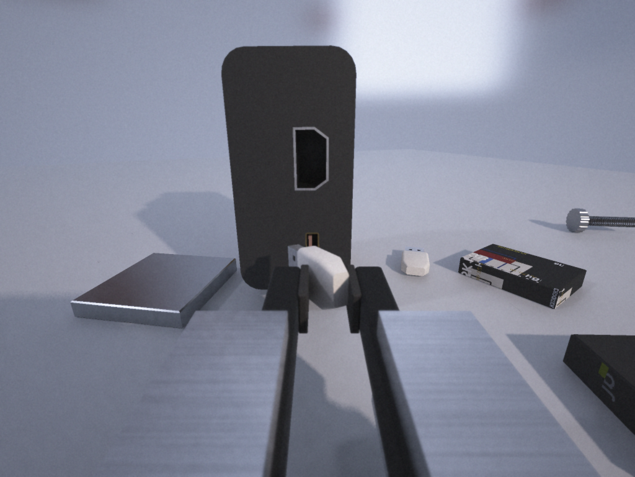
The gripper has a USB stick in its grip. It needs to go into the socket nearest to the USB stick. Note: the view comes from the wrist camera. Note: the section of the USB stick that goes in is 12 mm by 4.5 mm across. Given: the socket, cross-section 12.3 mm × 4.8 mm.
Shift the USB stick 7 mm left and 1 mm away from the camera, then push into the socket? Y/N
No. That move goes the wrong way. Tilt the USB stick's back end 26 degrees left and 11 degrees away from the camera, pivoting on its leading end. Shift the USB stick 7 mm right and 1 mm away from the camera. Then push it straight in.
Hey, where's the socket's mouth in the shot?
[312, 247]
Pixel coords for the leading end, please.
[293, 260]
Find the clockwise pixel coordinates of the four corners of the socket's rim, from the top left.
[306, 233], [317, 233], [318, 260], [307, 260]
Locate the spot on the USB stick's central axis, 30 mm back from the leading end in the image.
[334, 285]
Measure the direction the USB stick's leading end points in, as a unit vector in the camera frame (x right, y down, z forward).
[-0.46, -0.18, 0.87]
